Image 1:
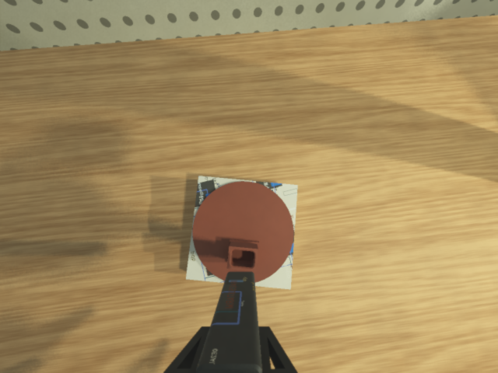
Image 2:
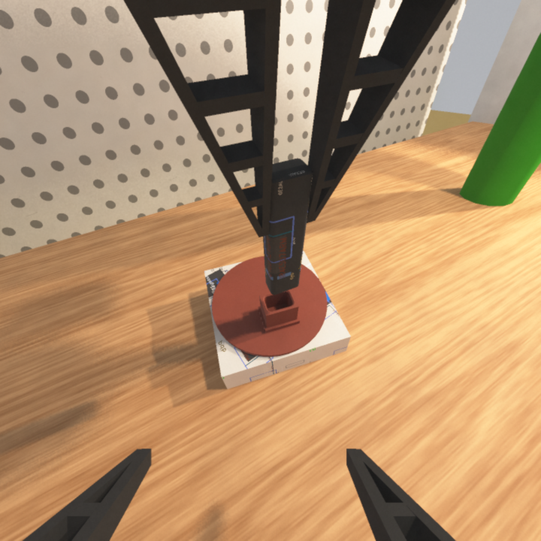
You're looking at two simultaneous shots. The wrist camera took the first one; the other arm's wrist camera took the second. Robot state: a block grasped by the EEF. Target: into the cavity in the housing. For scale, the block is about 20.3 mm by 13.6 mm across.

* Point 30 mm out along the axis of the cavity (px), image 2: (278, 278)
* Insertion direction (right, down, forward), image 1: [0.00, 0.10, 0.99]

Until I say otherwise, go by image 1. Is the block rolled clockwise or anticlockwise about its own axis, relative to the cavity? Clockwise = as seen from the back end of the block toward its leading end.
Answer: Anticlockwise

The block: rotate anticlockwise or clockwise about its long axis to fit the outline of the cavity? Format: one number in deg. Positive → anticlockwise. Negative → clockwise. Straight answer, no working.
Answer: -5

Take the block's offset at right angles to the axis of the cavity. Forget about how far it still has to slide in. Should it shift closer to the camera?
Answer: Yes

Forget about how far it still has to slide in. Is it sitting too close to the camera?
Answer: No
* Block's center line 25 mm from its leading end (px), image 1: (238, 297)
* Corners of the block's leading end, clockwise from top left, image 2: (266, 281), (290, 273), (298, 286), (272, 295)
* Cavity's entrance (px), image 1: (242, 258)
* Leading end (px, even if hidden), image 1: (240, 280)
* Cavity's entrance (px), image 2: (278, 300)
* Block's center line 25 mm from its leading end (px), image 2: (282, 259)
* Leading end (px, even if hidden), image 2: (282, 283)
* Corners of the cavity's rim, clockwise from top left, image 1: (231, 249), (254, 251), (253, 268), (230, 265)
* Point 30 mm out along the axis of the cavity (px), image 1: (241, 270)
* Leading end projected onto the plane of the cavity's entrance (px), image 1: (242, 266)
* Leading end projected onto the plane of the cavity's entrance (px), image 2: (281, 307)
